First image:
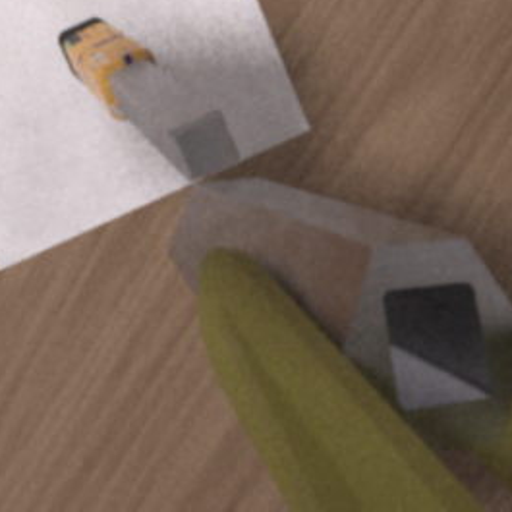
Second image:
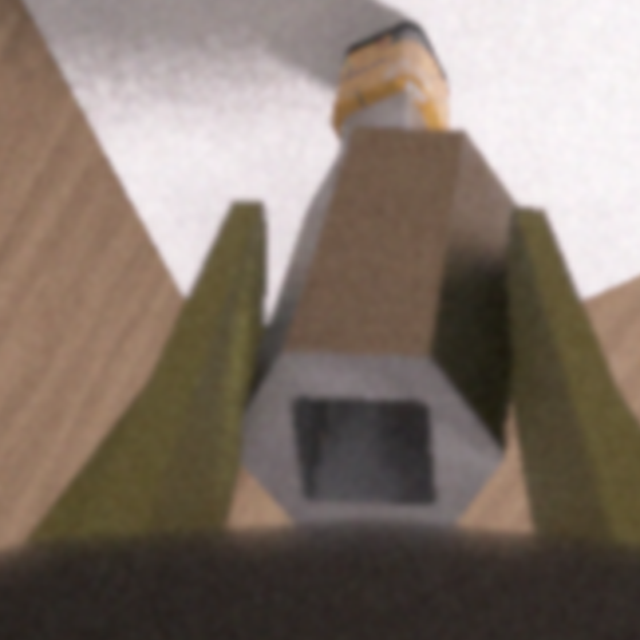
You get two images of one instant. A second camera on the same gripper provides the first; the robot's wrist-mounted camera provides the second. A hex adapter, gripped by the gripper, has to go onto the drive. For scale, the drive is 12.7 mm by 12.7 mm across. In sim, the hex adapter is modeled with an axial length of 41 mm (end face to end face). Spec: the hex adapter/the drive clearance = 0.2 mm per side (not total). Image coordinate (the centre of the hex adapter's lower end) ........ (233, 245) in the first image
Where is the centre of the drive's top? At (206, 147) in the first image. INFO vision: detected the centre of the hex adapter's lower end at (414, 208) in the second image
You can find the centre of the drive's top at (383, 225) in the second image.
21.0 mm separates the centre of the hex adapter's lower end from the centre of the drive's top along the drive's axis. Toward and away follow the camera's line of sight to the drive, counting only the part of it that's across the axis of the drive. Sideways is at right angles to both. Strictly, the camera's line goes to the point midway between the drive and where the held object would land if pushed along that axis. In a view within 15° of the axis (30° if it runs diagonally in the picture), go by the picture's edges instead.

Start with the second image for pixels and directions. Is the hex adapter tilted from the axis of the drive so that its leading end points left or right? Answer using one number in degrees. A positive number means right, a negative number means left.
+6
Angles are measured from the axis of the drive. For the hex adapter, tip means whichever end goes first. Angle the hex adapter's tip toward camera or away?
away
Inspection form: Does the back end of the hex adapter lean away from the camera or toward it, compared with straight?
The back end leans 15° away from the camera.
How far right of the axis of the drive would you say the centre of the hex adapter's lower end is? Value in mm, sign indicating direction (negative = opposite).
+3.8
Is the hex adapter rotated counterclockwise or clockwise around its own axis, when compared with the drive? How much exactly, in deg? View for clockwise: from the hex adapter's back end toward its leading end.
Clockwise, 23 degrees
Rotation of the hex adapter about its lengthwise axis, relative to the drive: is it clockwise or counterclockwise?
Clockwise
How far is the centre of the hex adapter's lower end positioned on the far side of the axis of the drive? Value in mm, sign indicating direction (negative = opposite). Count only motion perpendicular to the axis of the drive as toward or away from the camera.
-10.3
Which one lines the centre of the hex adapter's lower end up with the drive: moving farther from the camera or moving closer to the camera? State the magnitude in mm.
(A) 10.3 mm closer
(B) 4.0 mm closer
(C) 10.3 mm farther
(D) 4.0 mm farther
C
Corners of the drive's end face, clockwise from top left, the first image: (173, 135), (219, 115), (237, 159), (192, 179)
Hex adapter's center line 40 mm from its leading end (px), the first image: (432, 340)
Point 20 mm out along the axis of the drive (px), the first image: (256, 190)
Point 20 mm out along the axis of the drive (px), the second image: (379, 282)
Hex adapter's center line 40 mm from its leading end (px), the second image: (365, 446)
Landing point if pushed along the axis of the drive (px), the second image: (415, 156)
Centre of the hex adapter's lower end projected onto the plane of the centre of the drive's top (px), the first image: (184, 192)
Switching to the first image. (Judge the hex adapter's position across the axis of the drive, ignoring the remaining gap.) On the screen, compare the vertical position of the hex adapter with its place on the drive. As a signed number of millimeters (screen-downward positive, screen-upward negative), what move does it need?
-10.3 mm
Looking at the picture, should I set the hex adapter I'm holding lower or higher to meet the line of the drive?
higher
